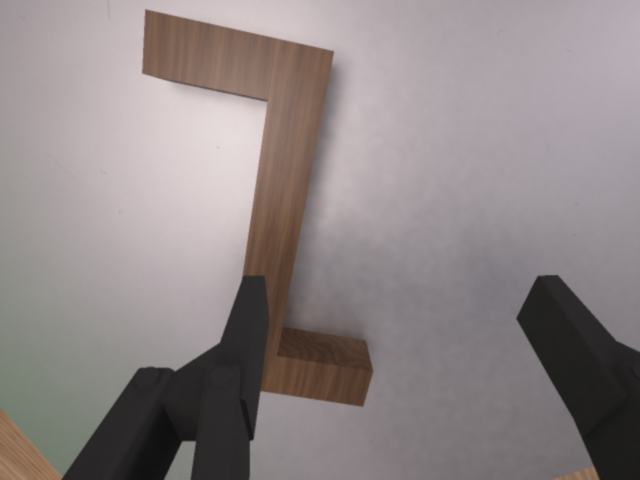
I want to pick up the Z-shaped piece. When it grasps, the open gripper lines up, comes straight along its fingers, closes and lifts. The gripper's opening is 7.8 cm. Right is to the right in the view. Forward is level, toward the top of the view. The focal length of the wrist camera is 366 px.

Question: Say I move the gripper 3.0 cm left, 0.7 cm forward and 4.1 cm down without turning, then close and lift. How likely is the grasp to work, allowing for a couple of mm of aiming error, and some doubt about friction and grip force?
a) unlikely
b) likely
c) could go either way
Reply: c

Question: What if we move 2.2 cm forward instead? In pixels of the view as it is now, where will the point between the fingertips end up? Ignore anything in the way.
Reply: [402, 226]

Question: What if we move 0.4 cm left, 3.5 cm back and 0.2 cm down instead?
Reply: [376, 391]

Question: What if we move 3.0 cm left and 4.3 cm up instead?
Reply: [285, 405]

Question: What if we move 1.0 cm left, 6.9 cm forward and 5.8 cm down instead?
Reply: [350, 73]

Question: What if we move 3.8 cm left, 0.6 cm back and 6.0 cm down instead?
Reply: [287, 251]

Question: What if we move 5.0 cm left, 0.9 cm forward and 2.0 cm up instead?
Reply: [208, 305]

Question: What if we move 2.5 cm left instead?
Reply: [312, 299]

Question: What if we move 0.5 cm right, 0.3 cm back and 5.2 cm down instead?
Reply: [382, 249]
